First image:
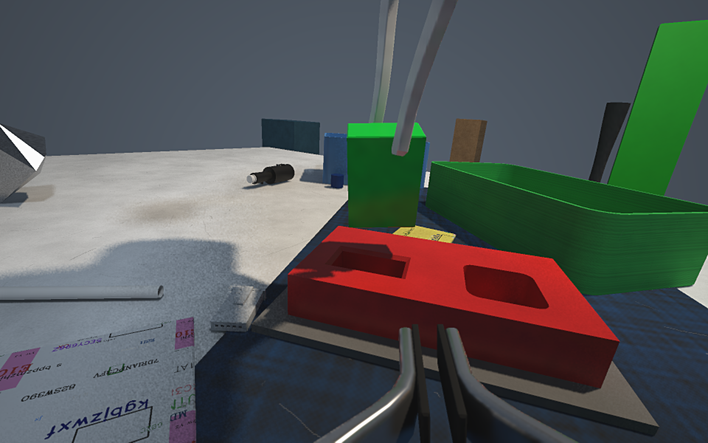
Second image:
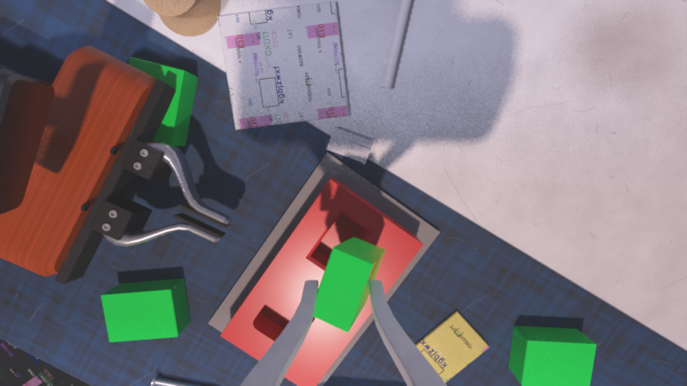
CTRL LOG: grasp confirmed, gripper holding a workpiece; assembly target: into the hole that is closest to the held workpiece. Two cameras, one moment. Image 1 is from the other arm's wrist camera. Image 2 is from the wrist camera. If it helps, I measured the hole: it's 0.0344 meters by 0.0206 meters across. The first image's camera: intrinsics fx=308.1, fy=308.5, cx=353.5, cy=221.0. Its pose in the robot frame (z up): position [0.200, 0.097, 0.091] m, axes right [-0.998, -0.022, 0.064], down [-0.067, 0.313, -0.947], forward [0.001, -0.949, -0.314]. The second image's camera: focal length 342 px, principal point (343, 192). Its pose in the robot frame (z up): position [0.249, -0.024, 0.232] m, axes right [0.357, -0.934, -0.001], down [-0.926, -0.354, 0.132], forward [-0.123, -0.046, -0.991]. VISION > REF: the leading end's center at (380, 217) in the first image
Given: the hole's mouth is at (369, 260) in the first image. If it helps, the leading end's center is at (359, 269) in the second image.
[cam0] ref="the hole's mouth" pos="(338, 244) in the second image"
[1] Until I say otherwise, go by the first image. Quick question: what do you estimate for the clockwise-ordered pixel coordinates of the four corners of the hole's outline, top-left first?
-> (343, 247), (406, 258), (401, 276), (330, 263)

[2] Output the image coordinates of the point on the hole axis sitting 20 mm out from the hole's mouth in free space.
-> (373, 222)

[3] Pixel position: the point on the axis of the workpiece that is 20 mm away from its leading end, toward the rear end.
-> (382, 183)

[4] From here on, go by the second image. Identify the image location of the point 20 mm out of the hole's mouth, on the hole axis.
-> (338, 254)

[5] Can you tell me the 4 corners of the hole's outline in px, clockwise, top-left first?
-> (341, 213), (368, 232), (336, 275), (309, 257)

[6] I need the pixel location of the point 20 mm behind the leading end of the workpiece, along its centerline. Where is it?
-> (352, 277)

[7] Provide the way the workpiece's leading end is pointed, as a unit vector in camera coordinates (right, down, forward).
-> [0.23, 0.03, 0.97]

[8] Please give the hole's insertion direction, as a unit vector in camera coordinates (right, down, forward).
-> [0.00, -0.13, 0.99]

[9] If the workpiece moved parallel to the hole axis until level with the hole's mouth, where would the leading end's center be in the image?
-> (358, 259)

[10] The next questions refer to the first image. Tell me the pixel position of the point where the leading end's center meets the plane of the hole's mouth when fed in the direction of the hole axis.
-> (377, 249)

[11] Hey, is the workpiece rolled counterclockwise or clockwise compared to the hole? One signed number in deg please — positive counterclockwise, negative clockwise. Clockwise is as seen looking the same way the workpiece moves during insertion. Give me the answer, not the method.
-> +16

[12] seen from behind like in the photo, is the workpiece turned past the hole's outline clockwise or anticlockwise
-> anticlockwise

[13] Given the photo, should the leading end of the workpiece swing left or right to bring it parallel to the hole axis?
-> left

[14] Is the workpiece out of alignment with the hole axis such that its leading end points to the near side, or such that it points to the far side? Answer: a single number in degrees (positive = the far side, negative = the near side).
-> +16

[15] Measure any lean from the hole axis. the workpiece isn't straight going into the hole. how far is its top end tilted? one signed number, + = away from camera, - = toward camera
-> -16°

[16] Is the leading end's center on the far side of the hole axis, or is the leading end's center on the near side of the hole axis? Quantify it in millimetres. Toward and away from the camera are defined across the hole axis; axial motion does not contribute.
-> 15.4 mm to the far side

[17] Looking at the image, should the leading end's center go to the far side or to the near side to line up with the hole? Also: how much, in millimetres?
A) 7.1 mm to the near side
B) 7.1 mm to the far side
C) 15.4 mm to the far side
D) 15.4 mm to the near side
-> D

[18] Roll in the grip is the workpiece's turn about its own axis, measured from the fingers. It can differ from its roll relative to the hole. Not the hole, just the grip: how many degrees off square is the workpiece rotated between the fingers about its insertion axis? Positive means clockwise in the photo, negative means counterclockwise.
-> 20°

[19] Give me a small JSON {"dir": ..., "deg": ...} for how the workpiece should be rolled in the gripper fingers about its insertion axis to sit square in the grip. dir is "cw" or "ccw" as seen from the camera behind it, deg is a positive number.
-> {"dir": "ccw", "deg": 20}

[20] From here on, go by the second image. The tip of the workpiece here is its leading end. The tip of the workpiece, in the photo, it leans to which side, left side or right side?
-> right

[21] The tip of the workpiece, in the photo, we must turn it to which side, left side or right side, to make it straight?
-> left
